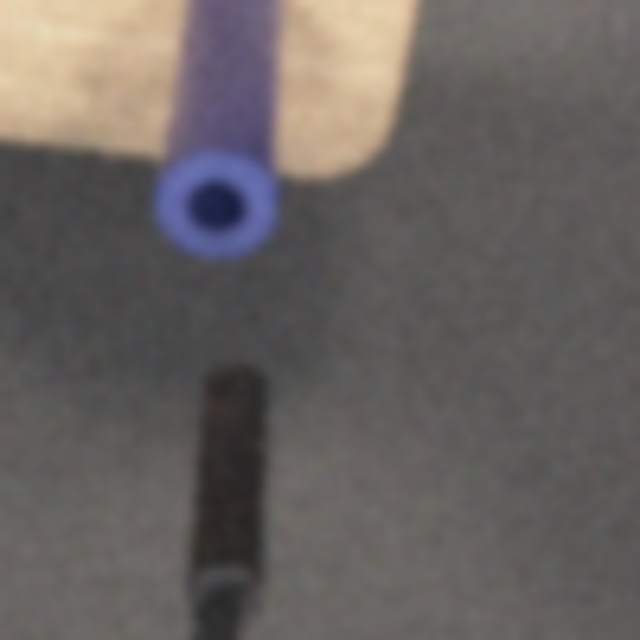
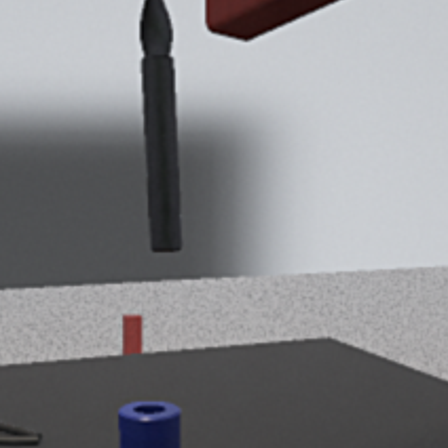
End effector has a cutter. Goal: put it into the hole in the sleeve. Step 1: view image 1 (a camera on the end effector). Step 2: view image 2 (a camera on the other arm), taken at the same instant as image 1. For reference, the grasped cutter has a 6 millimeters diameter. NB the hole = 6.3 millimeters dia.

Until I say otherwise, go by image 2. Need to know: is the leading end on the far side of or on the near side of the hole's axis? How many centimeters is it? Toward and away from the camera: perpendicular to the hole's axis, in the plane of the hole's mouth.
far side, 0.27 cm
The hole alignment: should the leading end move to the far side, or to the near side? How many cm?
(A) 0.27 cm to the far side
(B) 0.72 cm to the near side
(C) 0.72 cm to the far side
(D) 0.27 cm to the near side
D
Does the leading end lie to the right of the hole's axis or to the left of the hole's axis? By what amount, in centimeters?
right, 0.33 cm
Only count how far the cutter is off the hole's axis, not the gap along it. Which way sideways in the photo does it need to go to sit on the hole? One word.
left
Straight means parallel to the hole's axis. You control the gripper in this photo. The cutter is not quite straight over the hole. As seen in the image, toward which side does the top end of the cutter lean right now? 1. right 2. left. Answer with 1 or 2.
2
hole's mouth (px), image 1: [216, 207]
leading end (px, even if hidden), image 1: [236, 388]
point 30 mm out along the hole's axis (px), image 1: [203, 359]
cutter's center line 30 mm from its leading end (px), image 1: [225, 572]
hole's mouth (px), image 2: [149, 409]
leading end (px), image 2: [166, 251]
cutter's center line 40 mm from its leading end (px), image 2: [155, 24]
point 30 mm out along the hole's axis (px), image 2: [148, 251]
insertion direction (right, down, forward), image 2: [0.00, 0.98, 0.21]
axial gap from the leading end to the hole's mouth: 2.98 cm
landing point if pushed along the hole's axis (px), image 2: [166, 405]
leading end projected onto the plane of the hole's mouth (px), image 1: [245, 235]
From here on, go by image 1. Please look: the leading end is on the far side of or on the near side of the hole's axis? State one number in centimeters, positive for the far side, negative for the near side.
0.30
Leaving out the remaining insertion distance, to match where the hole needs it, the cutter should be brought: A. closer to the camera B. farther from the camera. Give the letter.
A
